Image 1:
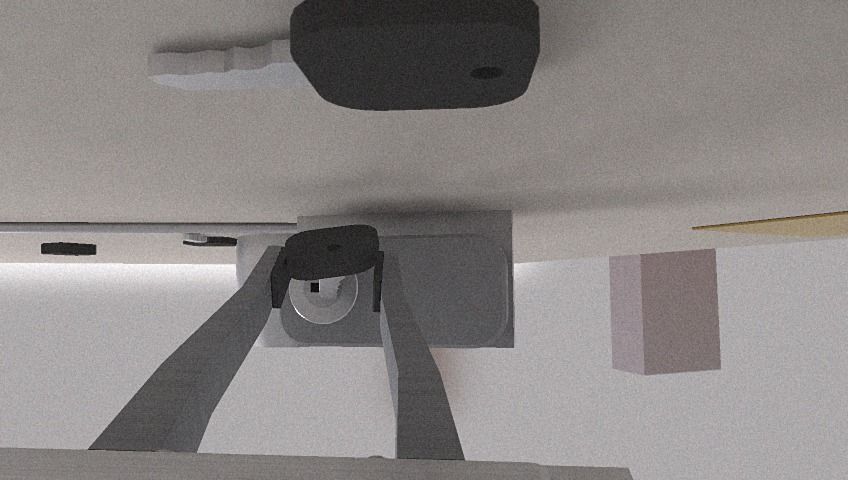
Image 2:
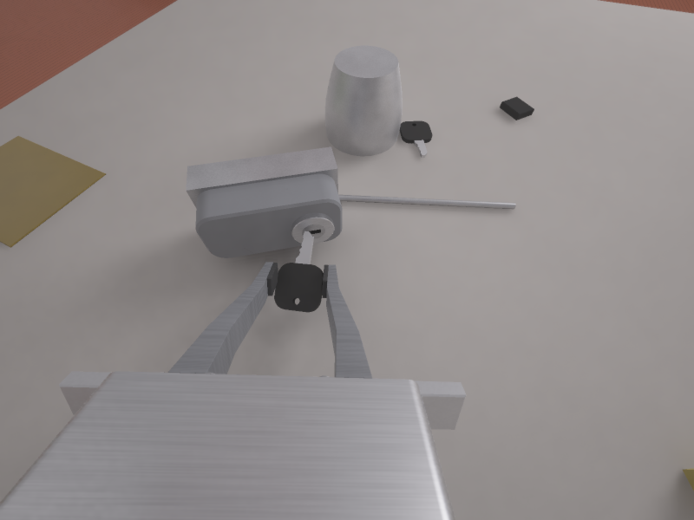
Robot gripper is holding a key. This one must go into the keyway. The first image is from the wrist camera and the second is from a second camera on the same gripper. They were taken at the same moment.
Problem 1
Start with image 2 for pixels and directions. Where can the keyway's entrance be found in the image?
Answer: (313, 232)
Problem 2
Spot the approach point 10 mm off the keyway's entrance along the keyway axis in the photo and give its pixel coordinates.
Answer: (316, 245)
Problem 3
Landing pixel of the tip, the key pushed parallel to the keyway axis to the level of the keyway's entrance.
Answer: (307, 230)
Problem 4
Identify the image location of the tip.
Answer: (307, 231)
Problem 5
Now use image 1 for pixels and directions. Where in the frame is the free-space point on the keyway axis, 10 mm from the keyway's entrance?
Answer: (312, 287)
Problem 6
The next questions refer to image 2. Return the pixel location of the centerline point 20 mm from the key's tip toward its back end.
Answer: (302, 265)
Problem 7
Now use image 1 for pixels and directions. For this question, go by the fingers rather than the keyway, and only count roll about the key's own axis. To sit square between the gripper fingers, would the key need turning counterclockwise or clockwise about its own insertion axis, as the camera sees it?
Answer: Clockwise
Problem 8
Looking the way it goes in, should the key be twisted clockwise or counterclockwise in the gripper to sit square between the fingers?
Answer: It should be twisted clockwise in the gripper.
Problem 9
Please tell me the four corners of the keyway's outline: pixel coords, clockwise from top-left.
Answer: (310, 282), (334, 282), (334, 292), (310, 292)
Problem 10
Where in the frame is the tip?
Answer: (331, 294)
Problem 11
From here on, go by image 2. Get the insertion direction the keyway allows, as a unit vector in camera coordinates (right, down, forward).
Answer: [-0.22, -0.83, 0.52]
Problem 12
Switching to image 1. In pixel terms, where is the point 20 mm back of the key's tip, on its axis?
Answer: (332, 271)
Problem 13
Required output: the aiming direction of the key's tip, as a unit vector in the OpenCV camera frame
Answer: [-0.14, 0.45, 0.88]
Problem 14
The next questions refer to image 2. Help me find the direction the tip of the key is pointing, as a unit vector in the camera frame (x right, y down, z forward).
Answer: [0.12, -0.98, 0.17]
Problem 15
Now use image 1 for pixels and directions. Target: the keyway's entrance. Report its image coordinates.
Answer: (322, 287)
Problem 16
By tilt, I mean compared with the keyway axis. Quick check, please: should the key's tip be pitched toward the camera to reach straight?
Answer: Yes
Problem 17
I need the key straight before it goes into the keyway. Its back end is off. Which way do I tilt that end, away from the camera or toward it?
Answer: Away from the camera.
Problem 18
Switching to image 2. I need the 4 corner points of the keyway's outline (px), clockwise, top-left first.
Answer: (305, 231), (320, 229), (321, 232), (306, 235)
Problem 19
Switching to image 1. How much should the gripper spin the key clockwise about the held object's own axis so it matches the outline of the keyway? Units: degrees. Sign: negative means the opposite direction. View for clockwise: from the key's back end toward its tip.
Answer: +12.5
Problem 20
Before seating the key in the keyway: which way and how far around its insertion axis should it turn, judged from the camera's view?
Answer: clockwise 12.5°
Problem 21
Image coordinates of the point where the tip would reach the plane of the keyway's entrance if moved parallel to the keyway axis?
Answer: (332, 294)
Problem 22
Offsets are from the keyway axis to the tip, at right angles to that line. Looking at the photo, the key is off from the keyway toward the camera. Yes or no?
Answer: Yes
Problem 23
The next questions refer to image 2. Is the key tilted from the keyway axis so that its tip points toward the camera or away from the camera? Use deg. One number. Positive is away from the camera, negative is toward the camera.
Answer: -23.0
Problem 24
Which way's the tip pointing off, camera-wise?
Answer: Toward the camera.
